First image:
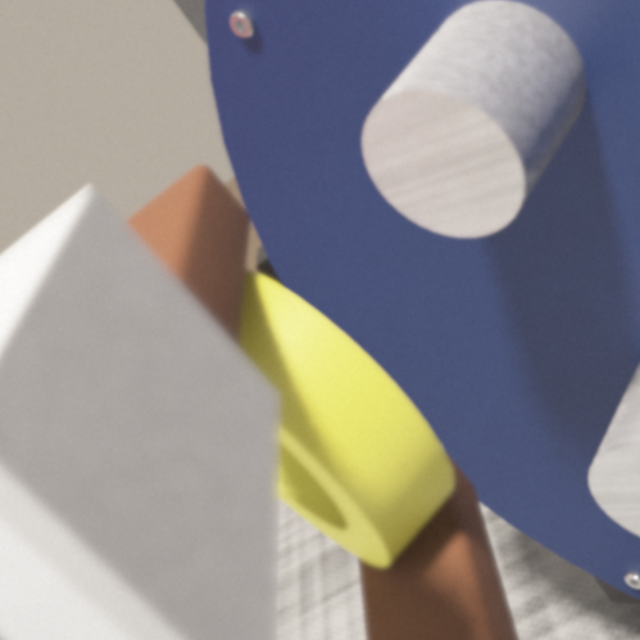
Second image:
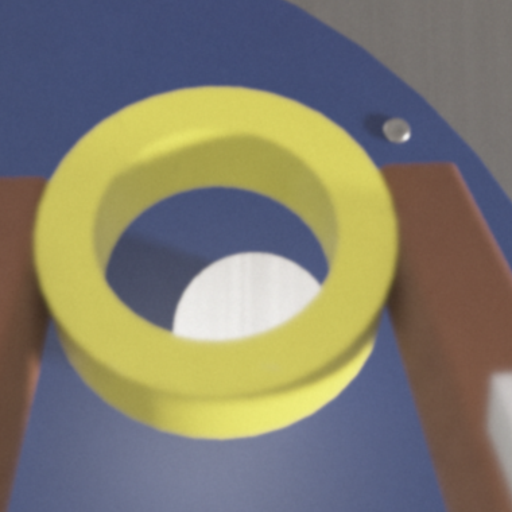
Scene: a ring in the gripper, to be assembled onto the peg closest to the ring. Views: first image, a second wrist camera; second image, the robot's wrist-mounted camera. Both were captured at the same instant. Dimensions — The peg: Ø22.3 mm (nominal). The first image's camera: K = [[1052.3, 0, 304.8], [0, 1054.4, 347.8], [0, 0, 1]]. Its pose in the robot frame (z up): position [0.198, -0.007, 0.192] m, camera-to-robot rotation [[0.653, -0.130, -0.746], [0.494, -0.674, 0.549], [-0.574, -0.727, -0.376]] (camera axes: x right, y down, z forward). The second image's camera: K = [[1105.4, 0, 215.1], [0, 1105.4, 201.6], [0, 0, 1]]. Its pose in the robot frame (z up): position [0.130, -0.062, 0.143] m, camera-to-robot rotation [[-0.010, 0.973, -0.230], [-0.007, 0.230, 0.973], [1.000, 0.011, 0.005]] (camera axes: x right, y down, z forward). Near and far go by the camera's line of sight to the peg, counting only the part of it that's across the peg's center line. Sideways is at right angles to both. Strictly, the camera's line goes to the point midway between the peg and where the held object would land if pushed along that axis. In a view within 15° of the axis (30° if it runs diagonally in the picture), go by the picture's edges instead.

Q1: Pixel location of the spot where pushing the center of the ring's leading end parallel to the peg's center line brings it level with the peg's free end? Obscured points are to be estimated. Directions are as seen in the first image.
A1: (452, 204)
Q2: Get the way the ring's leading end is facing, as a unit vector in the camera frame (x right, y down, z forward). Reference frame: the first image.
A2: [0.67, -0.70, 0.25]
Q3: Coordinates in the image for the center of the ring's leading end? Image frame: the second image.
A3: (217, 280)
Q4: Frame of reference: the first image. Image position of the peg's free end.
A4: (440, 167)
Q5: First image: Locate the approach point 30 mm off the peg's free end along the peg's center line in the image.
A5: (325, 325)
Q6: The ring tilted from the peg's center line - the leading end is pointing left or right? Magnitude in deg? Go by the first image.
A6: 8° right
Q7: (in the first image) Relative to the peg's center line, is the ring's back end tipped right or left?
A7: Left
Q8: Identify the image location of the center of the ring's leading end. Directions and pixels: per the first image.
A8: (329, 381)
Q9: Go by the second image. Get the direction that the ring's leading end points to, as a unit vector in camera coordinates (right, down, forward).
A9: [0.02, 0.54, 0.84]
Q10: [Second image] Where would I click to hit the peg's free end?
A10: (254, 332)
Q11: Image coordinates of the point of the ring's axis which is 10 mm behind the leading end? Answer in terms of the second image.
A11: (215, 232)
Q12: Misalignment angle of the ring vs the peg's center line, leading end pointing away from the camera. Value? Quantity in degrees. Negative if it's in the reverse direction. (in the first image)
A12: -18
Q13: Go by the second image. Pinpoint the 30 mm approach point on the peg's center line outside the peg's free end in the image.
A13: (266, 301)
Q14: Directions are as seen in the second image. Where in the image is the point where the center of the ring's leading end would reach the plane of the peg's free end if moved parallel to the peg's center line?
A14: (215, 319)
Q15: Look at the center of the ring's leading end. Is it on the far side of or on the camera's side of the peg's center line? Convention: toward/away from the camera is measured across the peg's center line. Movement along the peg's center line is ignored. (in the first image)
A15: Far side
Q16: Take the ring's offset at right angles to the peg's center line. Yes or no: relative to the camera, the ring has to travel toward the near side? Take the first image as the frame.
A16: Yes
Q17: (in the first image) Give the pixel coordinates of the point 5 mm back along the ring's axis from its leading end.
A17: (299, 414)
